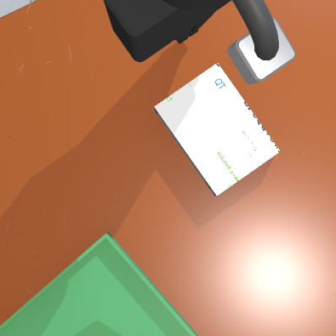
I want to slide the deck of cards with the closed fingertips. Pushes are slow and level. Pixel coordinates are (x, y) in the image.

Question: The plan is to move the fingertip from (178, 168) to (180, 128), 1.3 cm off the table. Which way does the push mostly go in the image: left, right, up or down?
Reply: up

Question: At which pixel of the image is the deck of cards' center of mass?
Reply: (216, 130)

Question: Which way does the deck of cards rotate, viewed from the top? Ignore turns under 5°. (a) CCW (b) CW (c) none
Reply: b
